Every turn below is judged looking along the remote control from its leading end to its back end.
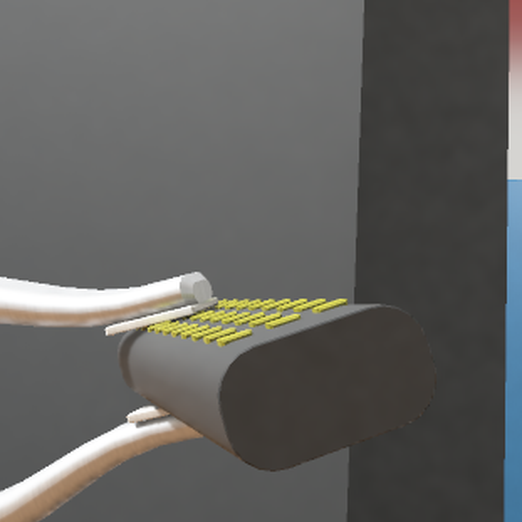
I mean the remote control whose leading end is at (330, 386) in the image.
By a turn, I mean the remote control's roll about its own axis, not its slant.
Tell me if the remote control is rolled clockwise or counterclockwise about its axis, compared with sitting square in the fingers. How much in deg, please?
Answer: 2° counterclockwise
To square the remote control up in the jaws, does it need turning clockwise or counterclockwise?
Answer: Clockwise
